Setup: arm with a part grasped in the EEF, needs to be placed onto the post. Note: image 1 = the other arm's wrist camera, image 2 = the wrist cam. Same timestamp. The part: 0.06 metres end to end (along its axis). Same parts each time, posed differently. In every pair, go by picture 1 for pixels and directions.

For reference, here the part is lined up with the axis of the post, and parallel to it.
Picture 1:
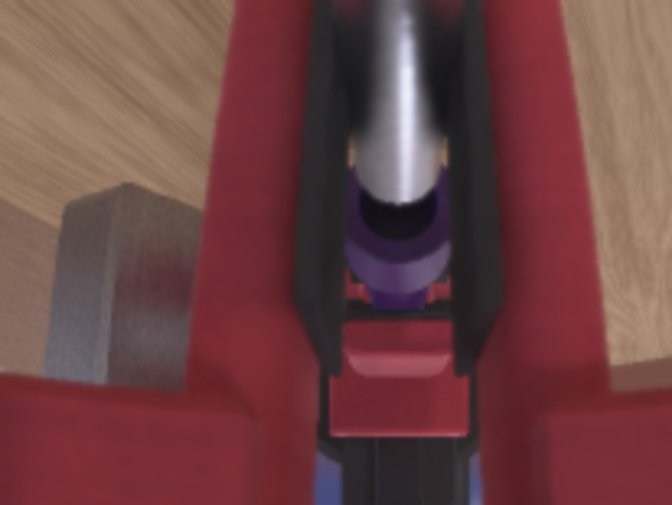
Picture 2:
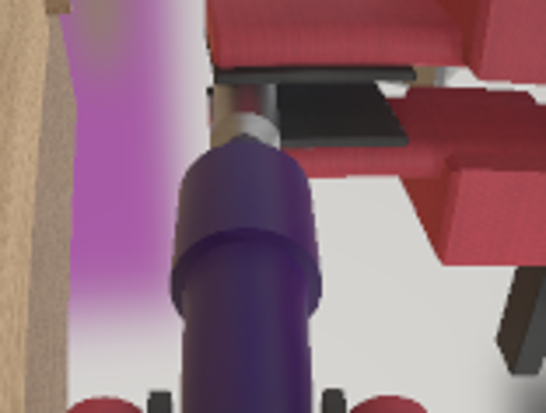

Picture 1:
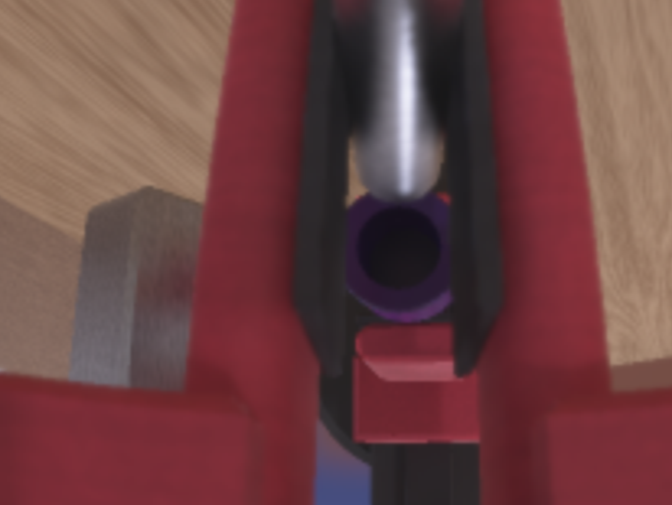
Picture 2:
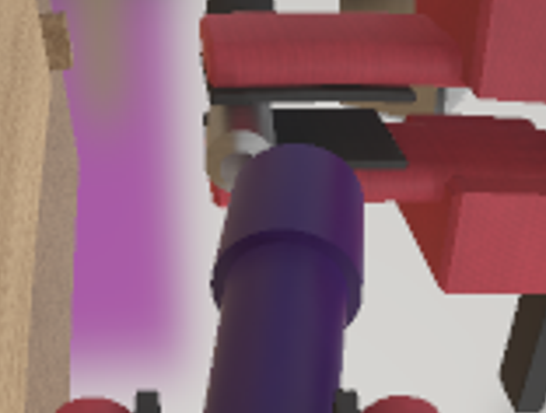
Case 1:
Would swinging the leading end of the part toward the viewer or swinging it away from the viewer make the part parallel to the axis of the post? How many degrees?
away, 7 degrees

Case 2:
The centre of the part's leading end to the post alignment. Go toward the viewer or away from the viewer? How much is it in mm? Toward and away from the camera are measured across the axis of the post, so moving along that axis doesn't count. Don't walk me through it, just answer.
away, 5.8 mm
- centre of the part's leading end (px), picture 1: (398, 247)
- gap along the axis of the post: 6.6 mm

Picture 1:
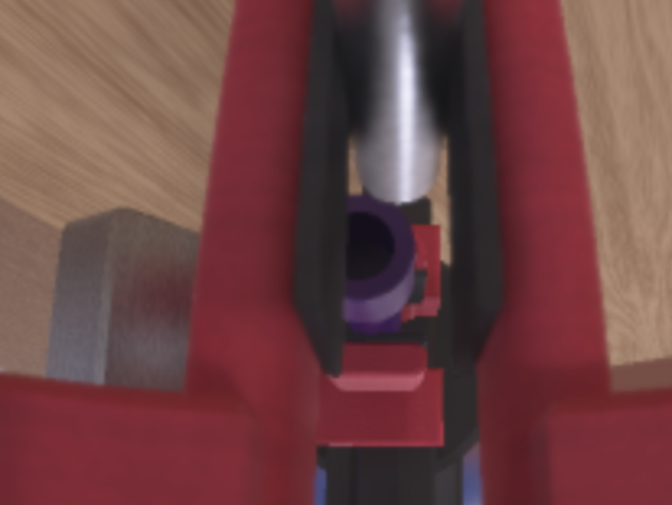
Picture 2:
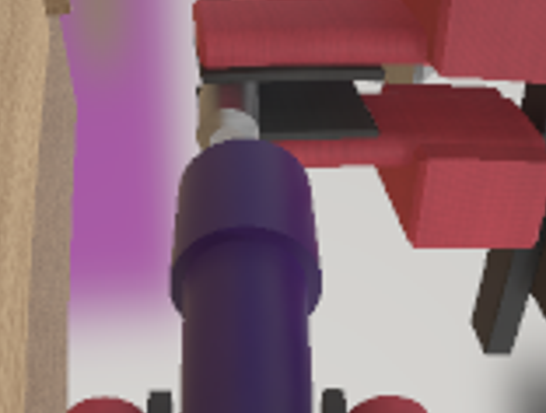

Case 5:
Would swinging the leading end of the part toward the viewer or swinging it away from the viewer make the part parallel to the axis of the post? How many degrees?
0 degrees

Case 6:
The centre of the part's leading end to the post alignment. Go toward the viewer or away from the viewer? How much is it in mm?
away, 1.6 mm
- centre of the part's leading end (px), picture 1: (358, 245)
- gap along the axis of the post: 19.3 mm

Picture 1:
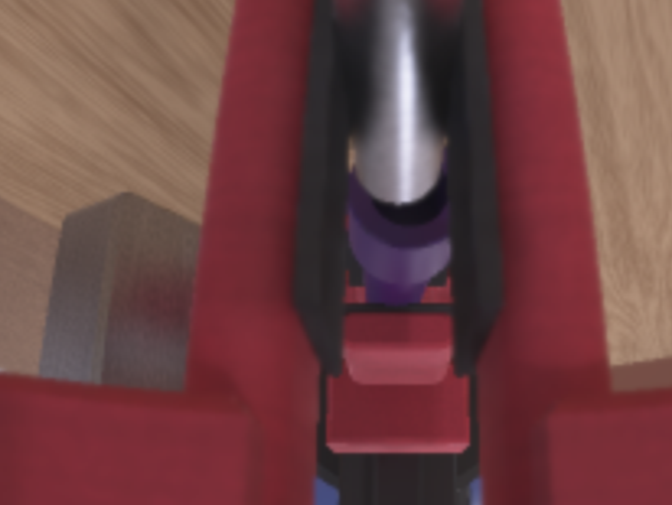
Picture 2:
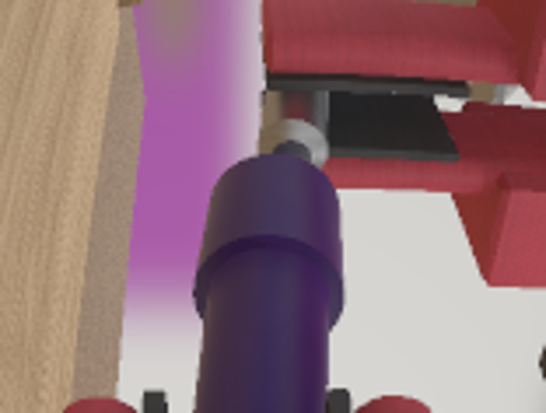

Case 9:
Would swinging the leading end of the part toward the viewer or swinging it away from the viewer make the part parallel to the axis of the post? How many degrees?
toward, 1 degree

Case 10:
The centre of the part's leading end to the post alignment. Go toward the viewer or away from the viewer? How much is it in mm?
toward, 1.3 mm
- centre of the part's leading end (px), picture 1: (409, 188)
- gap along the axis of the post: 8.8 mm
